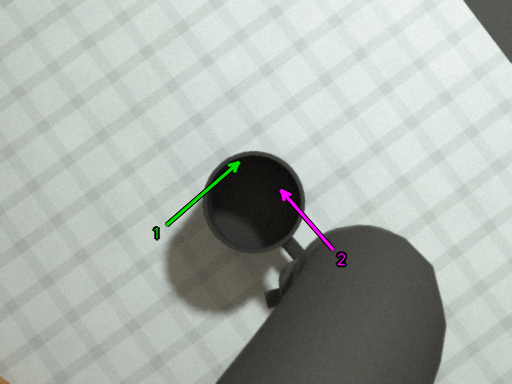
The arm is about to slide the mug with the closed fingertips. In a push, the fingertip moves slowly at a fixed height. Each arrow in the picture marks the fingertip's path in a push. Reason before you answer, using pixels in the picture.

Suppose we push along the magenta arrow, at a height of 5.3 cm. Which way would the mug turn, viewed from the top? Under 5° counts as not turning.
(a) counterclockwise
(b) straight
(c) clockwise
Center of mass: [258, 209]
Path: [332, 249] to [281, 191]
Looking along the push, its line passes 2.5 cm right of the center of mass.
Pushing on the right turns it counterclockwise.
Answer: a
